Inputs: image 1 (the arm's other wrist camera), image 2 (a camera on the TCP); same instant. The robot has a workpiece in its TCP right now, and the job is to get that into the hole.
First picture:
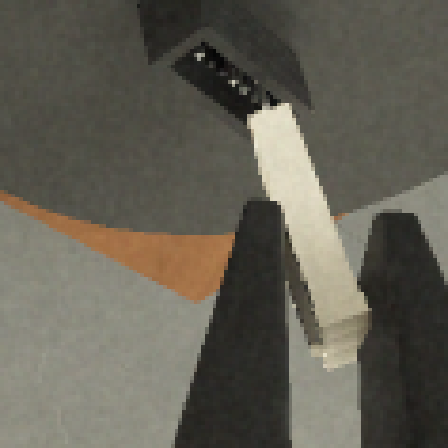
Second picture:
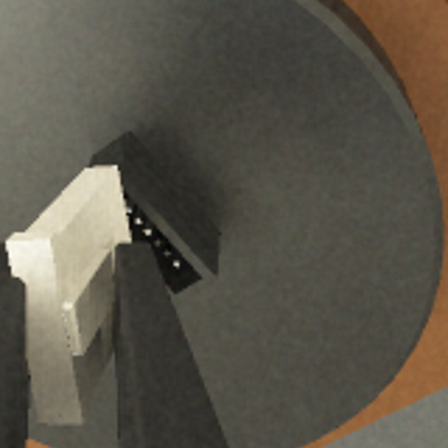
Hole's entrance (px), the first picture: [236, 92]
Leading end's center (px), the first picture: [273, 141]
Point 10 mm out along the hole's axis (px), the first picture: [254, 161]
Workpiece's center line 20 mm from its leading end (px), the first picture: [333, 306]
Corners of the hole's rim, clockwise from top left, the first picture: [167, 66], [203, 40], [299, 116], [264, 138]
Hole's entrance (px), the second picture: [146, 239]
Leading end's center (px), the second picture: [114, 231]
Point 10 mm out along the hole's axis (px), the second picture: [135, 293]
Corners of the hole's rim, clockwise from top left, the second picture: [90, 201], [117, 182], [202, 278], [175, 294]
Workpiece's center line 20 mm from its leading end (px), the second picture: [58, 310]
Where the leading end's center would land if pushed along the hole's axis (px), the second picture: [119, 210]
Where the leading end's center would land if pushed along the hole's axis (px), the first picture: [266, 113]
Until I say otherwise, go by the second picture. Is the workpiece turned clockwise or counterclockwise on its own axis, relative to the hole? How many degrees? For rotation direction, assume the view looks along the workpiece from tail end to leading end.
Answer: Clockwise, 27.6°
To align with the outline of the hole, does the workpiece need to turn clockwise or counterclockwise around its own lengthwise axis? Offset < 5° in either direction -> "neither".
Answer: Counterclockwise
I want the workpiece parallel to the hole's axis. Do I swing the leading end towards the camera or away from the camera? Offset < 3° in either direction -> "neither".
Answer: Towards
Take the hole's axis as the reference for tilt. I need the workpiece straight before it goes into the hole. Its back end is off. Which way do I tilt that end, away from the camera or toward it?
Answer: Away from the camera.
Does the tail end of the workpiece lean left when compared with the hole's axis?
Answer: Yes
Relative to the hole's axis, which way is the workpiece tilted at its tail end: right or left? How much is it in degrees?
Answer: Left, 10.0°
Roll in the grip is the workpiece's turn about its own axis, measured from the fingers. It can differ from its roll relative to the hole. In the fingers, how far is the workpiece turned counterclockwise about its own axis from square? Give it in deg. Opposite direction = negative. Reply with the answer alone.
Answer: 11.4
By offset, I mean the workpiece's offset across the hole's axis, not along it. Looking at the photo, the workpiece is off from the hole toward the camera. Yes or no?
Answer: Yes
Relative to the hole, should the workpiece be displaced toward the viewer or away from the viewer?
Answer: Away from the viewer
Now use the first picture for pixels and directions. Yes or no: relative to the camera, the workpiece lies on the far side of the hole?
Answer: Yes
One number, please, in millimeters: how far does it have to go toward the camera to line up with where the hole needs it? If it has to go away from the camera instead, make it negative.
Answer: +5 mm
